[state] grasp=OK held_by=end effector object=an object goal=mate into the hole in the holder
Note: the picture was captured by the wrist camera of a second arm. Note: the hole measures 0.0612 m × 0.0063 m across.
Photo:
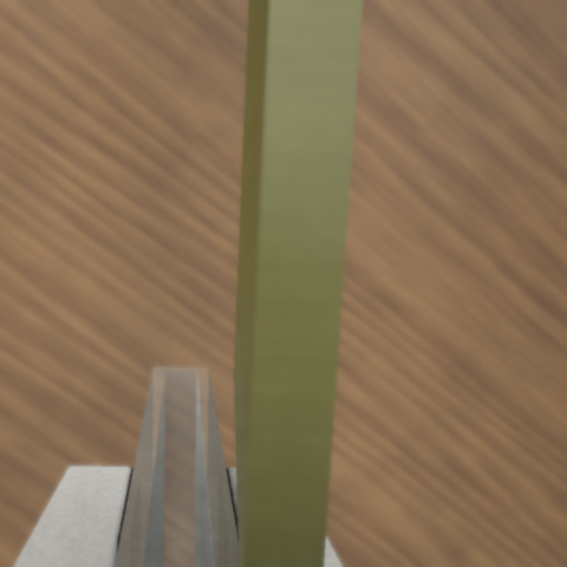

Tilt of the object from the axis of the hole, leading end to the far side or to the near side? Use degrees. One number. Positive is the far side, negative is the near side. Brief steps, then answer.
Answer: Leading end at (257, 445)
50 mm back along its center line: (275, 51)
If it were straight, that would be at (269, 50)
The difference has a component of 1.5 px to the far side
At about 2.77 px/mm, that's 1.5 / 2.77 = 0.5 mm
Its rear end leans asin(0.5 / 50) = 1° that way, so its leading end points to the near side
Answer: -1
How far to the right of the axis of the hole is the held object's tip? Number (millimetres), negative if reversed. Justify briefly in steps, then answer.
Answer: Leading end at (257, 445), hole at (180, 439)
Gap along the axis ≈ 0.5 mm
Pushed straight in, it lands at (256, 449)
Its miss has a component of 76.8 px right
Scale that way ≈ 7.36 px/mm
Offset = 76.8 / 7.36 = 10.4 mm
Answer: +10.4
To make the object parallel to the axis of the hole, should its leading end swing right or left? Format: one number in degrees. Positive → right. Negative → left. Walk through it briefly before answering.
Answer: Leading end at (257, 445)
50 mm back along its center line: (275, 51)
If it were straight, that would be at (269, 50)
The difference has a component of 6.5 px right
At about 8.4 px/mm, that's 6.5 / 8.4 = 0.8 mm
Its rear end leans asin(0.8 / 50) = 1° that way, so its leading end points left
Answer: +1
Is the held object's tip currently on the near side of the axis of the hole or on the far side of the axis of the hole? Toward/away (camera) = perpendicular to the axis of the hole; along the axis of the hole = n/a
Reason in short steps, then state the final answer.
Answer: Leading end at (257, 445), hole at (180, 439)
Gap along the axis ≈ 0.5 mm
Pushed straight in, it lands at (256, 449)
Its miss has a component of 7.2 px to the near side
Scale that way ≈ 3.32 px/mm
Offset = 7.2 / 3.32 = 2.2 mm
Answer: near side
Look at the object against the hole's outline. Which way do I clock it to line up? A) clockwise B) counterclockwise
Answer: B
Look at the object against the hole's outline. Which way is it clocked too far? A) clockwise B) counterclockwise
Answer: A
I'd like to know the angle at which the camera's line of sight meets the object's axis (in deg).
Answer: 65 degrees
